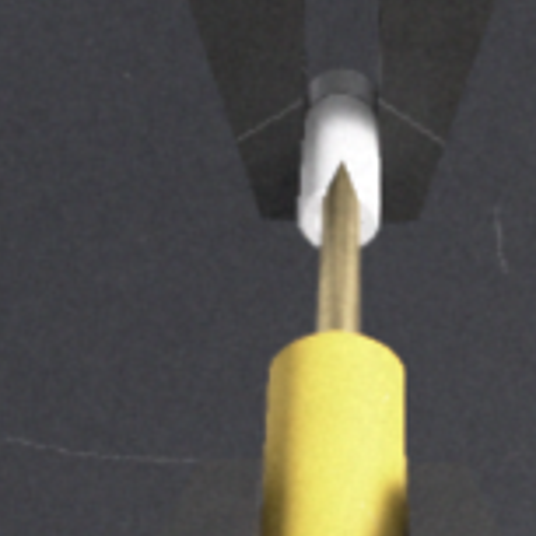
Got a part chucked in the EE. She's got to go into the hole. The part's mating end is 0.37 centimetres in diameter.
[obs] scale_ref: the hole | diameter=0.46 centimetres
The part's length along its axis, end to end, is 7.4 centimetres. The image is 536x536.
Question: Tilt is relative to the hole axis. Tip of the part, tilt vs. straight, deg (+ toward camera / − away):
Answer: 11°
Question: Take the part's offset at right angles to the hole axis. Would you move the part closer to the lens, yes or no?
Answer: No
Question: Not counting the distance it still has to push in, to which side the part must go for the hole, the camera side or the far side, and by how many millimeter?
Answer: To the far side, 7.3 mm.
